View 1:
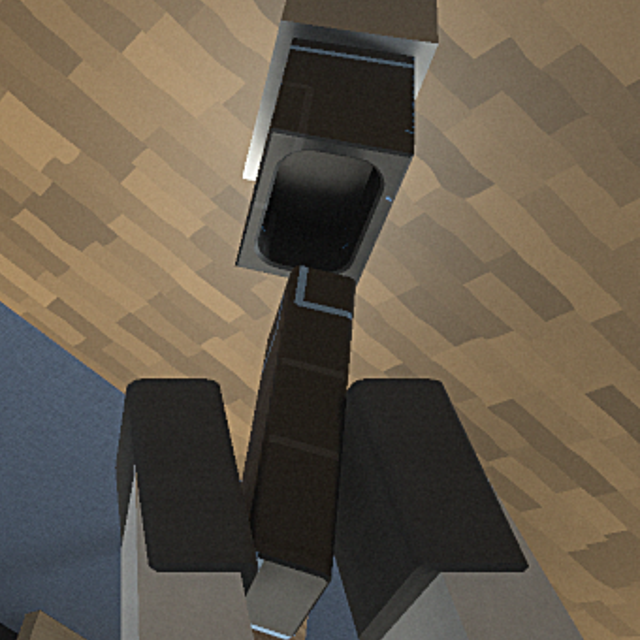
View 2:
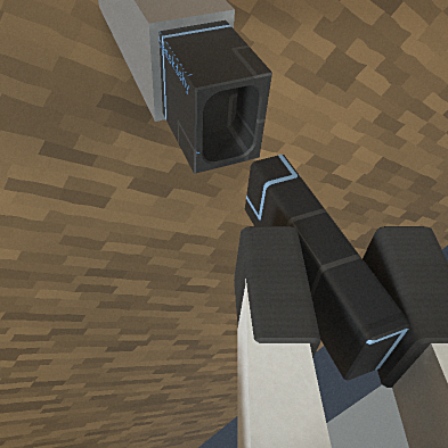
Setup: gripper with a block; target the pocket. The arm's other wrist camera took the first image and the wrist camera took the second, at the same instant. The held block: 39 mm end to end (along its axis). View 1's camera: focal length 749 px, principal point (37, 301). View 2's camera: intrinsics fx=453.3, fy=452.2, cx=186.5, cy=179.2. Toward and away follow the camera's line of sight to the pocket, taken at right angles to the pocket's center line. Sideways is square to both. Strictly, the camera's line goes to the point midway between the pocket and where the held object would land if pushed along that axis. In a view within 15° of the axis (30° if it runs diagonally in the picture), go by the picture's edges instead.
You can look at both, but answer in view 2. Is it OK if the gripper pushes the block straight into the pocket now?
Yes. It's lined up and straight, so guide it straight in.
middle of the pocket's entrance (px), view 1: (314, 217)
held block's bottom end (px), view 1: (309, 312)
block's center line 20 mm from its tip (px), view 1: (292, 437)
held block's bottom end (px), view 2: (263, 183)
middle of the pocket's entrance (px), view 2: (231, 127)
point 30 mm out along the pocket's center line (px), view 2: (292, 218)
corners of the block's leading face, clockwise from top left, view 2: (250, 160), (285, 152), (274, 202), (243, 211)
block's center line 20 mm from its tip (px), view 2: (312, 257)
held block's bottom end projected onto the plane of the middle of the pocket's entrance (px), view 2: (227, 128)
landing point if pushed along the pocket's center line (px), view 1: (322, 219)
